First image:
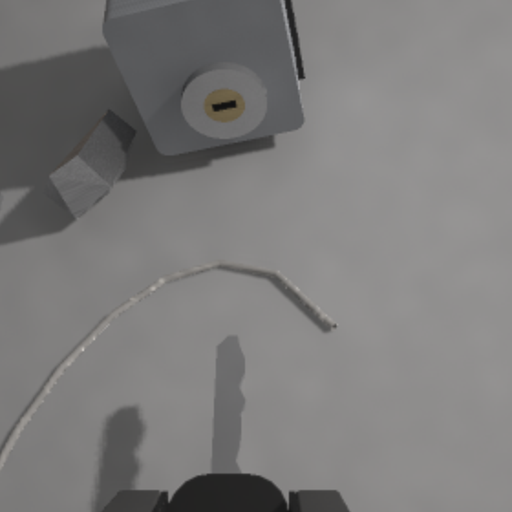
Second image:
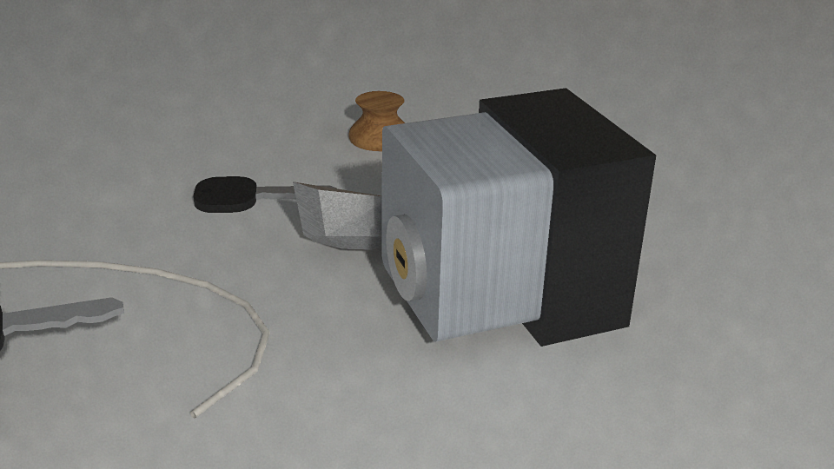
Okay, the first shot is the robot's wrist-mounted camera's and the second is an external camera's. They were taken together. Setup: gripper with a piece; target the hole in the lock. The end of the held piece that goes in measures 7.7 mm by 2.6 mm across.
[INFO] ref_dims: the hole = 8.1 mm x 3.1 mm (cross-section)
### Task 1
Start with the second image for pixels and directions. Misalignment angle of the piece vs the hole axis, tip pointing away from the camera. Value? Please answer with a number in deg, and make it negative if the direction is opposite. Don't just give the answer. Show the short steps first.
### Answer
If it were straight, the piece would be seen about 88° from end-on
It's seen about 91° from end-on
Its rear end leans 91 - 88 = 3° further from the camera, so its tip points nearer to the camera
=> -3
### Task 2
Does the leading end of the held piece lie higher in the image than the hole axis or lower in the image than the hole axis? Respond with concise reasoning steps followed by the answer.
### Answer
Tip at (123, 307), hole at (400, 258)
Gap along the axis ≈ 88.6 mm
Pushed straight in, it lands at (400, 256)
Its miss has a component of 1.9 px toward the top of the picture
Scale that way ≈ 3.04 px/mm
Offset = 1.9 / 3.04 = 0.6 mm
=> higher
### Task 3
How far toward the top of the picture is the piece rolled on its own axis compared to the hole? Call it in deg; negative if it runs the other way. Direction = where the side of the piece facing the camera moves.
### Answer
-12
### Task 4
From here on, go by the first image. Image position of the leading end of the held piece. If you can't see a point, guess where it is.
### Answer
(233, 338)
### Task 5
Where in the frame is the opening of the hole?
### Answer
(224, 105)
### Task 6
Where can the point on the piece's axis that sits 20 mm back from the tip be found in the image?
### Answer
(230, 414)
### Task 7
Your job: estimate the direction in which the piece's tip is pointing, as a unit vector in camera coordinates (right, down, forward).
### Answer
[0.00, -0.82, 0.57]
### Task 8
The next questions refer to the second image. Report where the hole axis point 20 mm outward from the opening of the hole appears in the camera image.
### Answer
(342, 269)
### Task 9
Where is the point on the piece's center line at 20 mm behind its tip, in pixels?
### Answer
(53, 318)
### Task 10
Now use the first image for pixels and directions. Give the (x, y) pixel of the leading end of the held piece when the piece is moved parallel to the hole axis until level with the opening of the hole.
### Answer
(223, 104)
